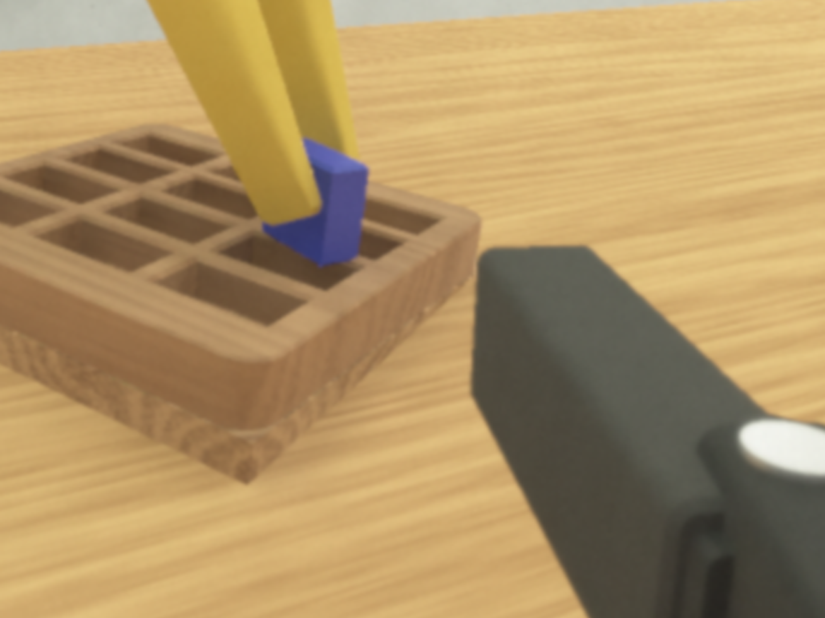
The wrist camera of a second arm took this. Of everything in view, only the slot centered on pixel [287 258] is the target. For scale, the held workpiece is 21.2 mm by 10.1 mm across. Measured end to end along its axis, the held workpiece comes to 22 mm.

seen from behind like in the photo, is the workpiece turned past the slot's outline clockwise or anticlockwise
clockwise
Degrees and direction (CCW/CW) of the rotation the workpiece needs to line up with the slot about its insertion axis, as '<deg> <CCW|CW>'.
21 CCW
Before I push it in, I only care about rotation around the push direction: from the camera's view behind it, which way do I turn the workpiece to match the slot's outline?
Counterclockwise
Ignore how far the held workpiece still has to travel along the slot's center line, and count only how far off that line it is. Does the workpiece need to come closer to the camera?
Yes.
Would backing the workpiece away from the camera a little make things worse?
Yes
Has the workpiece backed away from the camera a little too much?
Yes
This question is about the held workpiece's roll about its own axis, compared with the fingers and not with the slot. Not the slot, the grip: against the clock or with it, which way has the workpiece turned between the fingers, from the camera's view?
with
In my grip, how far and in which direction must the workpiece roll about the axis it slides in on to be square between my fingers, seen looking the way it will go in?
21° counterclockwise
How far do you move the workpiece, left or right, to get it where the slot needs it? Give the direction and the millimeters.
4 mm left
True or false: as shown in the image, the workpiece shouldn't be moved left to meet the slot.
False
